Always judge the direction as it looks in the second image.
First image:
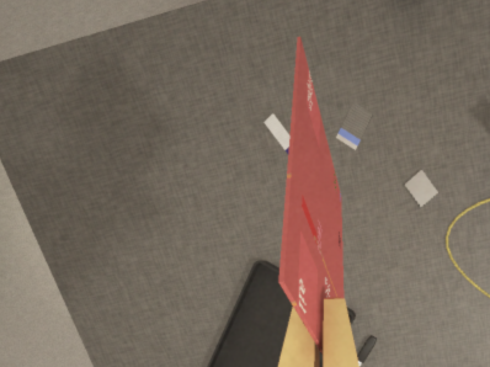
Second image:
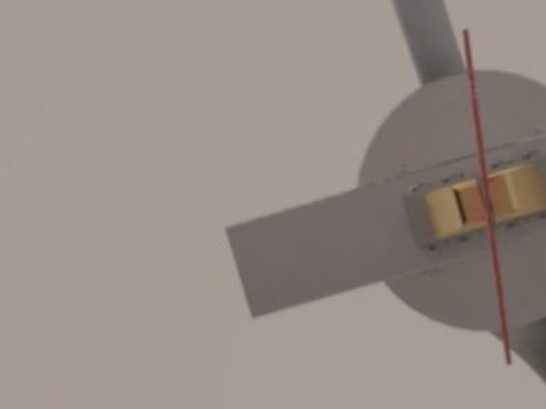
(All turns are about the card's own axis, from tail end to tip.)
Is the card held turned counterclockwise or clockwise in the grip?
clockwise
